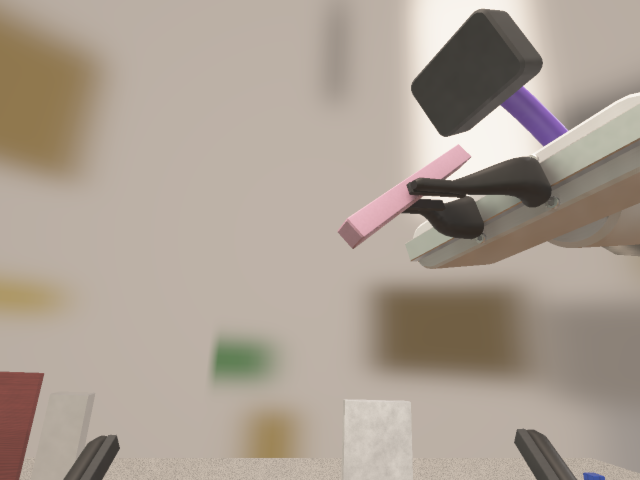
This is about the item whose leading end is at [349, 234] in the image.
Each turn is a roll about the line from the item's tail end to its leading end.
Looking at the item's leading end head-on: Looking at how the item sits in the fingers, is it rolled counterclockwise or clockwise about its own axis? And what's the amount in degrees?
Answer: Counterclockwise, 8°
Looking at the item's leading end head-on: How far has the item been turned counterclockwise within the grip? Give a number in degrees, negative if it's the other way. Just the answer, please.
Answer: 8
